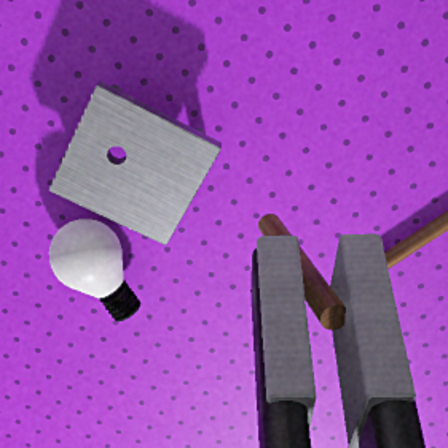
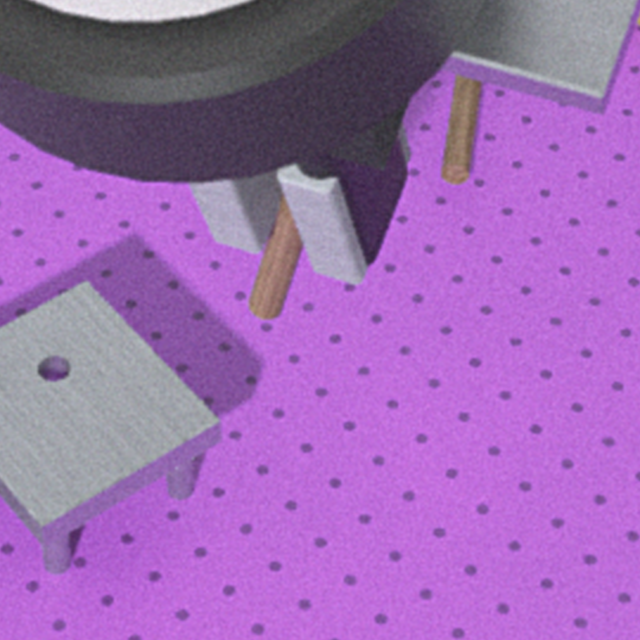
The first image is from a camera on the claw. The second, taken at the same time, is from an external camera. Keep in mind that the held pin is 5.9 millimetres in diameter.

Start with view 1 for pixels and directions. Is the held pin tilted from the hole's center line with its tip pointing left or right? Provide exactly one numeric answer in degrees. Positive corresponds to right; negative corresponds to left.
-12
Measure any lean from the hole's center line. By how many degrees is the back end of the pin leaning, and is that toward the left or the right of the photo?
12°, toward the right.
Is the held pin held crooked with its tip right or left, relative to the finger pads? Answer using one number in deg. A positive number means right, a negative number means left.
-12
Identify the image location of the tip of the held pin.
[269, 224]
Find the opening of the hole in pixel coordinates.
[116, 155]
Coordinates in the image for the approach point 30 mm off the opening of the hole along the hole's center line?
[102, 192]
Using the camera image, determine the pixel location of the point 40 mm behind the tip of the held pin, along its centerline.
[325, 304]
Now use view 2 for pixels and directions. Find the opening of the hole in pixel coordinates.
[54, 368]
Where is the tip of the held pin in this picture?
[265, 305]
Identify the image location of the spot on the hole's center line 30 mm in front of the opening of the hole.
[44, 255]
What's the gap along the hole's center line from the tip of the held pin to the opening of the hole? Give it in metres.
0.0414 m
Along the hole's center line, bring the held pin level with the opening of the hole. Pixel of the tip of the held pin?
[265, 465]
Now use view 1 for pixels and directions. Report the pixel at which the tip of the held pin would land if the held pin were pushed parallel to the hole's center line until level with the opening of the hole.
[258, 167]
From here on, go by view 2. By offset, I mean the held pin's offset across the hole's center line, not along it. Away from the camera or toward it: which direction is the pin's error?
Toward the camera.
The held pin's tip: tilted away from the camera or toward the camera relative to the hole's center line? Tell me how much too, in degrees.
Away, 6 degrees
